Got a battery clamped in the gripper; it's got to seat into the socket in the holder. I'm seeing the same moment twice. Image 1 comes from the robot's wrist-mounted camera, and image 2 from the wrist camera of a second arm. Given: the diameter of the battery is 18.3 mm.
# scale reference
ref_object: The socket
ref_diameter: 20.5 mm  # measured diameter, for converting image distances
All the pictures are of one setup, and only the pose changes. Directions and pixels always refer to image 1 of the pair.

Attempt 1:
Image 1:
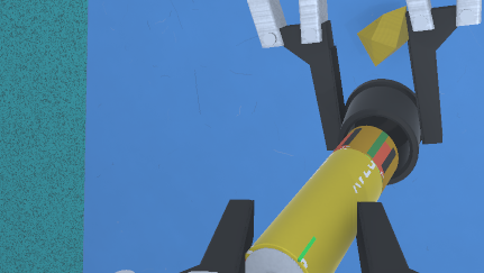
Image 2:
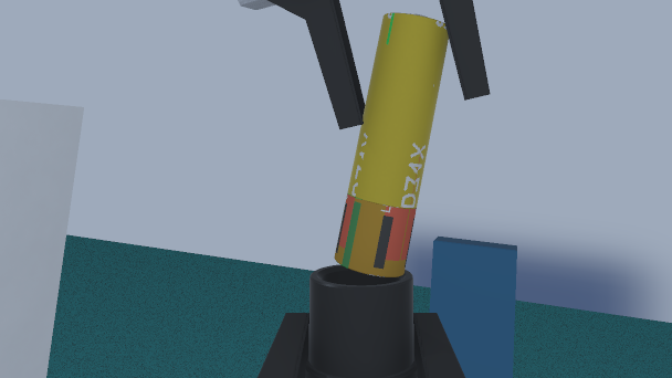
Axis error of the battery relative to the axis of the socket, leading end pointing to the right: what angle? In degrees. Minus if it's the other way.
+11
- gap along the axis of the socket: 1.8 mm

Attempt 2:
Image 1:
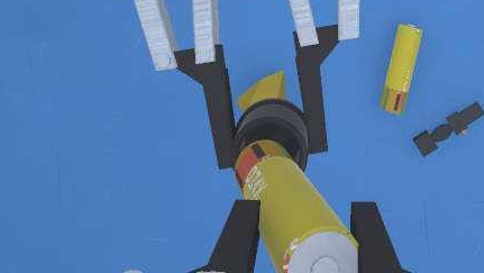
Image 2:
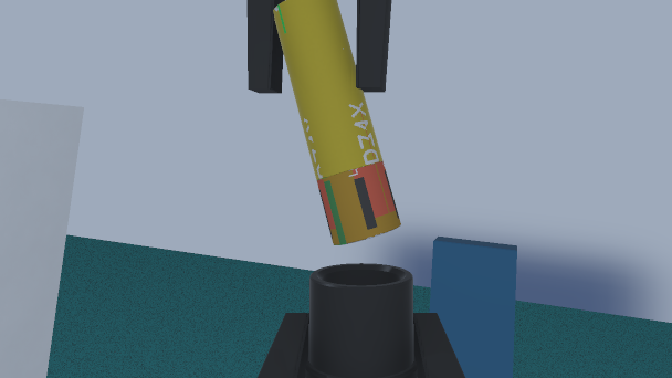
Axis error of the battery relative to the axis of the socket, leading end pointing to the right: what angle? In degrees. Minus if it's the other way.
-16
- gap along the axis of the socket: 9.4 mm

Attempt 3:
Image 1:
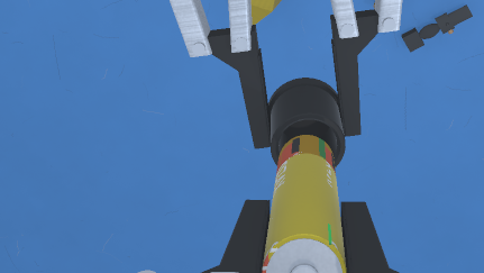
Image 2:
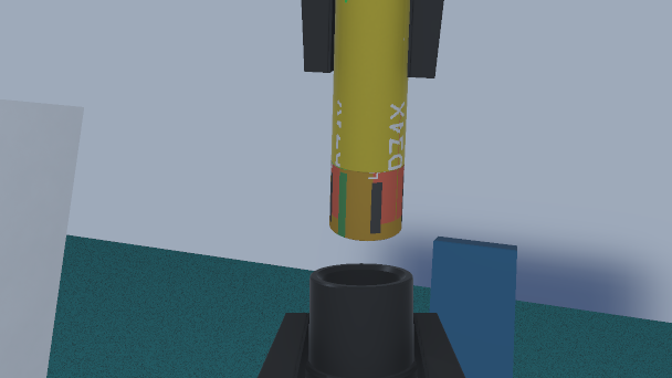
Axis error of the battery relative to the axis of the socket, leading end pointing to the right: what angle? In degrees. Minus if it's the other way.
+2
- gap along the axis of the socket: 12.2 mm

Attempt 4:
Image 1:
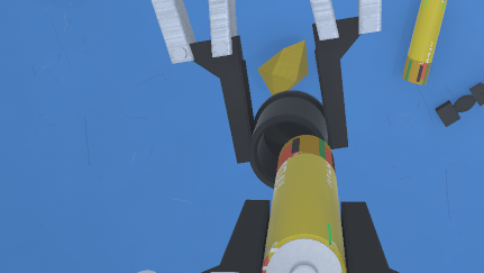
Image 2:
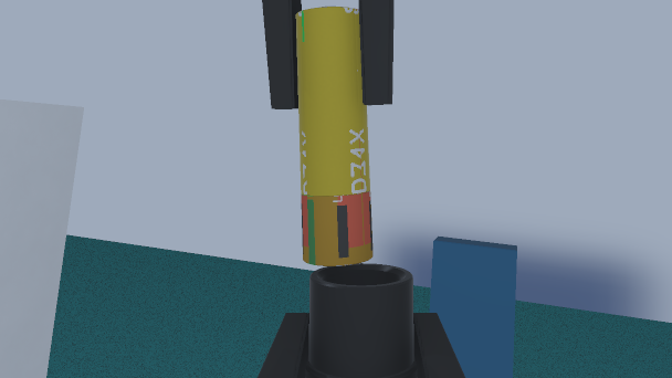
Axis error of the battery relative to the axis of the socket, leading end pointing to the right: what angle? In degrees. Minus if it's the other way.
-2
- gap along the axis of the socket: 3.3 mm
